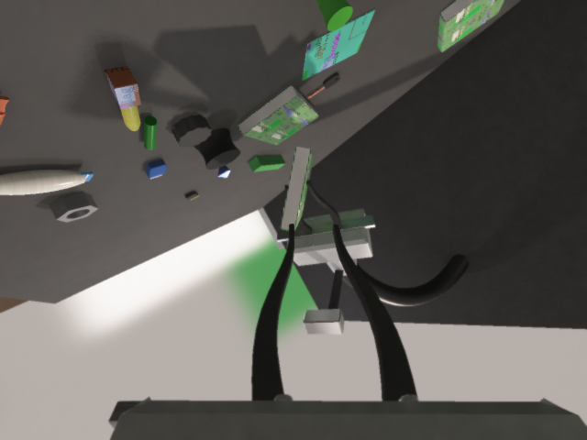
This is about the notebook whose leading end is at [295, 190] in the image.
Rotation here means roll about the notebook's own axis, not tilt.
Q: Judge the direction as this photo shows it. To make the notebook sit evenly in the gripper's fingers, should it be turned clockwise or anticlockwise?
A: Anticlockwise
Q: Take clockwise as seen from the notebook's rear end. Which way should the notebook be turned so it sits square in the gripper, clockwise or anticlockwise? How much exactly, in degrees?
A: Clockwise, 24°
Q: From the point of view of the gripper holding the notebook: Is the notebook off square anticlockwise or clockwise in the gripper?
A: Anticlockwise
